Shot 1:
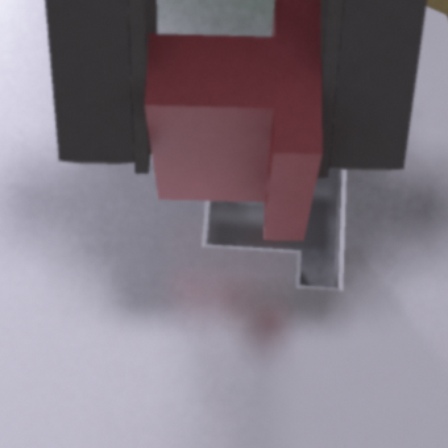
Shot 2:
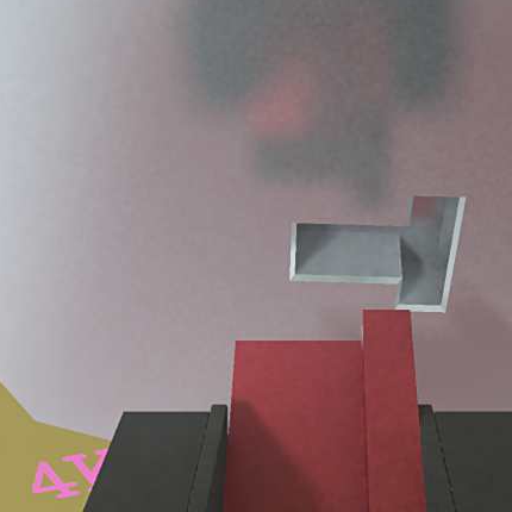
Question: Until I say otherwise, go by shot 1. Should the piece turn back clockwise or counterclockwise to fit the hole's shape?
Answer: clockwise
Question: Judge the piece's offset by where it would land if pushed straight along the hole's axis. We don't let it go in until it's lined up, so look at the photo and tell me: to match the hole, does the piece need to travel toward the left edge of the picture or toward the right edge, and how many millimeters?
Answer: Toward the right edge, 6.1 mm
